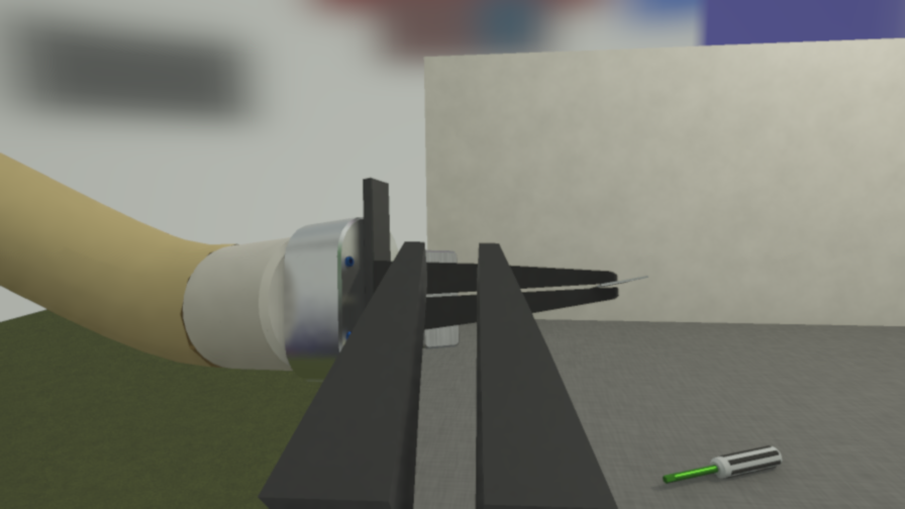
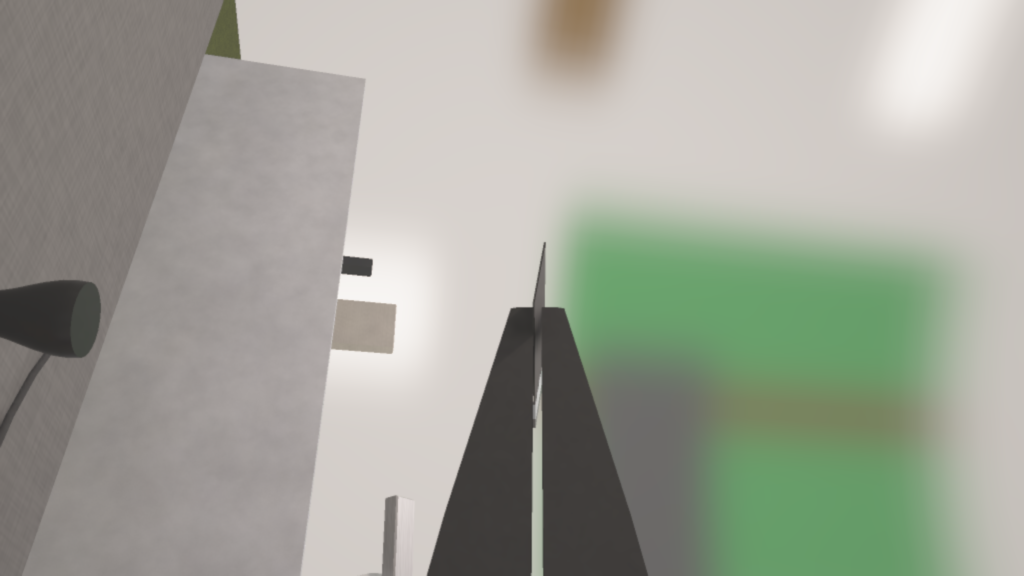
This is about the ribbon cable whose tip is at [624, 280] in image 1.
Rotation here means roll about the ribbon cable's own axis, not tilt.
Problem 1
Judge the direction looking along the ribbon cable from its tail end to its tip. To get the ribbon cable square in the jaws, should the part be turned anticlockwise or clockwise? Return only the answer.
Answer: Anticlockwise
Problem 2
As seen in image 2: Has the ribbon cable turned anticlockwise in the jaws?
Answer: No
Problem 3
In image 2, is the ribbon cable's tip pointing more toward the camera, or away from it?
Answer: Away
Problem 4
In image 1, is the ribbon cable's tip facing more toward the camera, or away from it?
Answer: Toward
